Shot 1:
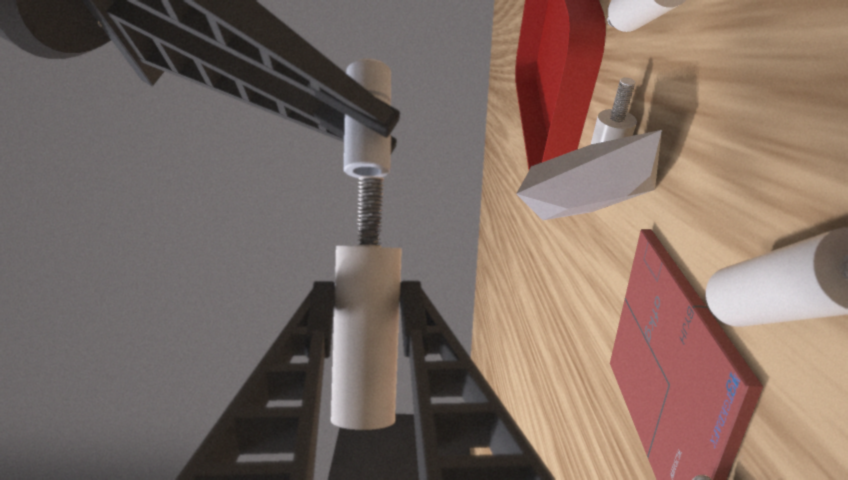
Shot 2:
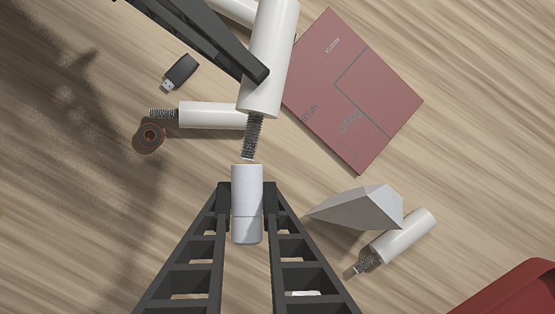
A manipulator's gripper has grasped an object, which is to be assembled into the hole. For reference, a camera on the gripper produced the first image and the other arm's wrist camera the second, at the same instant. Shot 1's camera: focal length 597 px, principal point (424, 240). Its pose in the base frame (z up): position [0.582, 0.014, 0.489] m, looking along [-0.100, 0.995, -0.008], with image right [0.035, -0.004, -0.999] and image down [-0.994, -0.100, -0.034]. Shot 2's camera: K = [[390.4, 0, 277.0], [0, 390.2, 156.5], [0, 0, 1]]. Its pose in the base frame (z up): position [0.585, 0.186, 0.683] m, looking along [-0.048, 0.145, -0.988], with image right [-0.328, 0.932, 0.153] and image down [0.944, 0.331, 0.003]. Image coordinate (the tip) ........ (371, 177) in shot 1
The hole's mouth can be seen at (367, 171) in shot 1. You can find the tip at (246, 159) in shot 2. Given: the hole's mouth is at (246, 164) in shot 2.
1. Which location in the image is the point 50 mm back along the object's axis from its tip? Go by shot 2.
(269, 53)

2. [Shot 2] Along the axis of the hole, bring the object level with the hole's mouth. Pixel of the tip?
(246, 164)

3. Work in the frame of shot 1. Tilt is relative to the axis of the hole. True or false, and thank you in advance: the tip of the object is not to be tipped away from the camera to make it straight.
False

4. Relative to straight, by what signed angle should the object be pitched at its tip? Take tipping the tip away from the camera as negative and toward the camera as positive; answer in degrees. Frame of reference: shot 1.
-12°

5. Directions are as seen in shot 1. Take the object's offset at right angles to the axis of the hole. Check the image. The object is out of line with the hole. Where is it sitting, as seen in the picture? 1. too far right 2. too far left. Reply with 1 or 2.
1

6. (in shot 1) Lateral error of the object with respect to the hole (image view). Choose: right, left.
Right

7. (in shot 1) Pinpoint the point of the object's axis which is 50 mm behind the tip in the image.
(365, 339)

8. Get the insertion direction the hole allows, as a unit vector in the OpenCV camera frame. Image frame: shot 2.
[0.00, 1.00, -0.03]

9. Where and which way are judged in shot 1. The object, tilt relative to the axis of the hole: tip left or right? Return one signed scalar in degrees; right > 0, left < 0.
1

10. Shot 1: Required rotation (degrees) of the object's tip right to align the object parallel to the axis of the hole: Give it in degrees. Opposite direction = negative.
-1

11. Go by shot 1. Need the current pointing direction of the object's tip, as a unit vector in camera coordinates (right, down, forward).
[0.03, -1.00, 0.03]

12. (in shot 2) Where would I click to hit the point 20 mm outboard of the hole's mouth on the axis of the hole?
(246, 120)

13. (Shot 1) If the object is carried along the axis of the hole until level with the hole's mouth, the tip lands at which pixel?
(371, 171)

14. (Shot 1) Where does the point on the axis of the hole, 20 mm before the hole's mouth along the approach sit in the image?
(365, 233)
